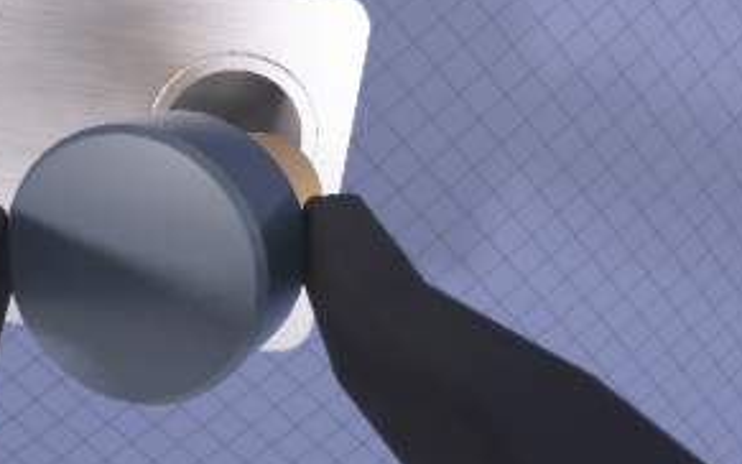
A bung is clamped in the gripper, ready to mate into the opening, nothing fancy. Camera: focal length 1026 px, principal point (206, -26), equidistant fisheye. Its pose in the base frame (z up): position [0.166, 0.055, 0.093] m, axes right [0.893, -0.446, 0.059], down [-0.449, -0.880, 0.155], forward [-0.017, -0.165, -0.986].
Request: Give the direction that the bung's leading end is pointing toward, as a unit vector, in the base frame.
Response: [0.31, -0.34, -0.89]
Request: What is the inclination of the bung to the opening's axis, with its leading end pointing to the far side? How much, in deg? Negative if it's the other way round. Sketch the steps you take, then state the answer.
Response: Leading end at (260, 197)
30 mm back along its center line: (176, 242)
If it were straight, that would be at (287, 288)
The difference has a component of 61.4 px to the near side
At about 7.55 px/mm, that's 61.4 / 7.55 = 8.1 mm
Its back end leans asin(8.1 / 30) = 16° that way, so its leading end points to the far side
Answer: 16
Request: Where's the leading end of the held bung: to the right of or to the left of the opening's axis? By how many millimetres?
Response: 1.4 mm right
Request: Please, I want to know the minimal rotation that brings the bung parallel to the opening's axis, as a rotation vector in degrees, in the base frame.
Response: [20, 19, 0]
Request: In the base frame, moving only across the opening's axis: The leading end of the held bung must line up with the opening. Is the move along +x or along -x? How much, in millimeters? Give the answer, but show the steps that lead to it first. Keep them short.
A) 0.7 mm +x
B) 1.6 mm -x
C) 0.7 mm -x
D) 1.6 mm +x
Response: Move right ≈ -1.4 mm, along [0.98, -0.19, 0.00]
Move to the far side ≈ -3.4 mm, along [-0.19, -0.98, 0.00]
x: -1.4 × 0.98 + -3.4 × -0.19 = -0.7 mm
Answer: C
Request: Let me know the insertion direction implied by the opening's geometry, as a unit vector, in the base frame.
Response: [0.00, 0.00, -1.00]
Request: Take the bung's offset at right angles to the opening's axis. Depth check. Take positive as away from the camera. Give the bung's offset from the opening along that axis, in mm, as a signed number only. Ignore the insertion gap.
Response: +3.4
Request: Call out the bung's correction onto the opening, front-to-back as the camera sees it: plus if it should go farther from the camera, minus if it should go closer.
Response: -3.4 mm
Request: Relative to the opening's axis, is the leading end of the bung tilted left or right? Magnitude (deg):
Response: 22° right
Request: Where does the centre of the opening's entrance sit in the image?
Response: (233, 137)
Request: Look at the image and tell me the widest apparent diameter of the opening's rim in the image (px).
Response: 140
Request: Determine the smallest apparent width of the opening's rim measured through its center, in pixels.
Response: 131
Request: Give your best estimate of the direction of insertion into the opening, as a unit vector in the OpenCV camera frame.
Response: [-0.06, -0.15, 0.99]
